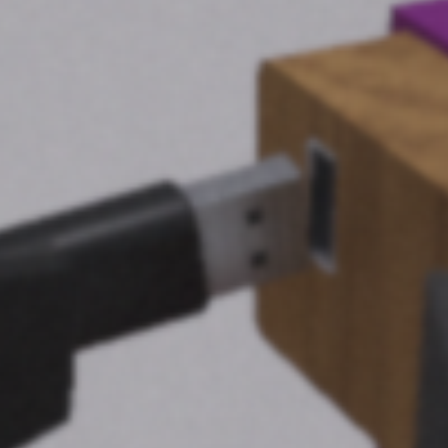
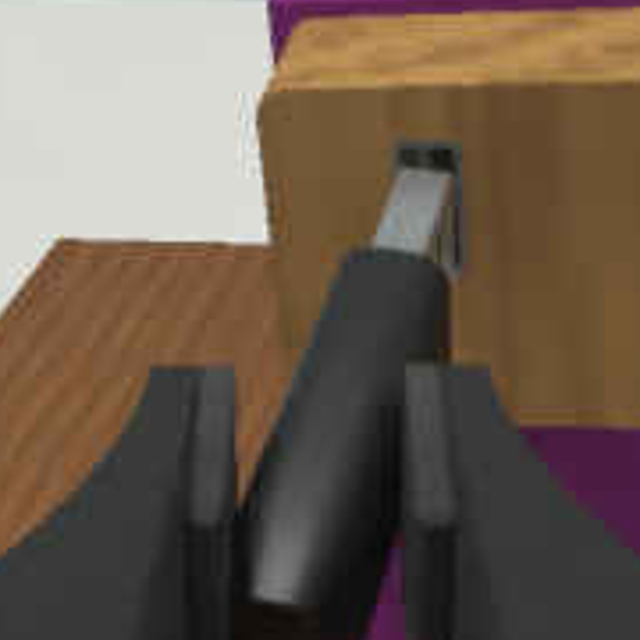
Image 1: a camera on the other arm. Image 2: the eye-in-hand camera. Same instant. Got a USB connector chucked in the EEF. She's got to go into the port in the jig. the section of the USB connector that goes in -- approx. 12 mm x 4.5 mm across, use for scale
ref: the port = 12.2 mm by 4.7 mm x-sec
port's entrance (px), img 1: [321, 205]
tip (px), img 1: [299, 211]
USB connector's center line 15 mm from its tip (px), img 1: [163, 252]
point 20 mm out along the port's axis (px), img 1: [147, 243]
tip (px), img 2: [427, 225]
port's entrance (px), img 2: [430, 211]
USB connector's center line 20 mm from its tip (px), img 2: [372, 379]
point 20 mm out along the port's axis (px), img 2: [405, 327]
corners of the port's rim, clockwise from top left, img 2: [398, 147], [453, 146], [461, 273], [408, 274]
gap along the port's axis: 3 mm
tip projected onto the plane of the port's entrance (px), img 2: [430, 212]
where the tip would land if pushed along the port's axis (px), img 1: [321, 206]

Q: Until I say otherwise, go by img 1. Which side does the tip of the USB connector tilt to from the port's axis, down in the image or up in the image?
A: up

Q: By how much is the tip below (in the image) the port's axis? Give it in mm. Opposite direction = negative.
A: 0

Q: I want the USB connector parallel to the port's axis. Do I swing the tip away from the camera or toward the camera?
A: away

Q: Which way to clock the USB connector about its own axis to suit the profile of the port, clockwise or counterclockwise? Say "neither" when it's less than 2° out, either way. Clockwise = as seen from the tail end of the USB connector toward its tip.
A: counterclockwise

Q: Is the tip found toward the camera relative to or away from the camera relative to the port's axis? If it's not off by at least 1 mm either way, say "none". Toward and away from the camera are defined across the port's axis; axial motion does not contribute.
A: none
